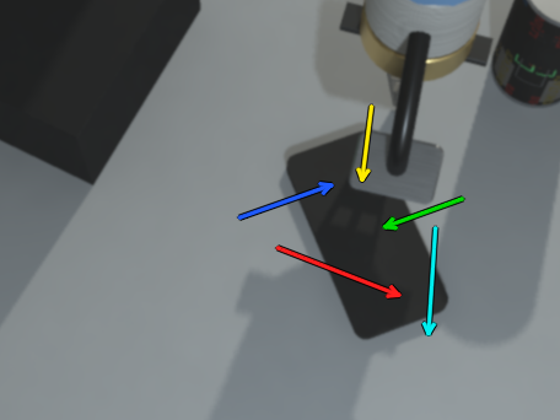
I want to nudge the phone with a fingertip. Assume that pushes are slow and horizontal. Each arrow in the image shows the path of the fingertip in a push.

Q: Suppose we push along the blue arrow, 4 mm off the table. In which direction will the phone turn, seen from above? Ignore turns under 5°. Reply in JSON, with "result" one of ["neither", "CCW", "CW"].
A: {"result": "CW"}

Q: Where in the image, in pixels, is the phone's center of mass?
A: [365, 231]

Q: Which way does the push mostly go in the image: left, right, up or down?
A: right
